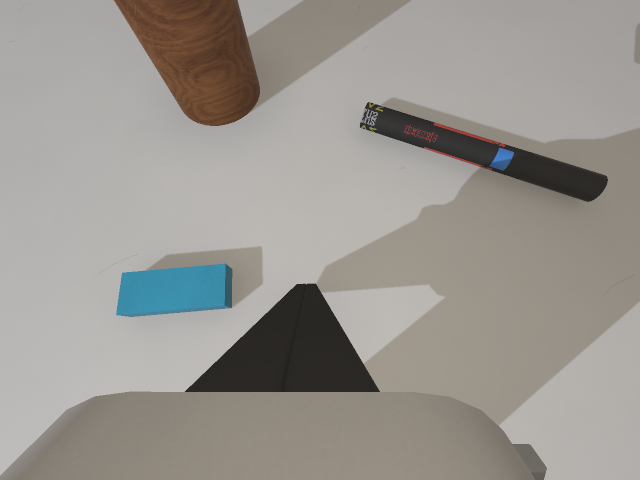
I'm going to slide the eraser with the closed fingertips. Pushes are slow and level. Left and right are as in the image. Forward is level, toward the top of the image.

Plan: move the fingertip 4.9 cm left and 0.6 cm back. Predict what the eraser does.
It slides, and turns clockwise by about 10° (seen from above).
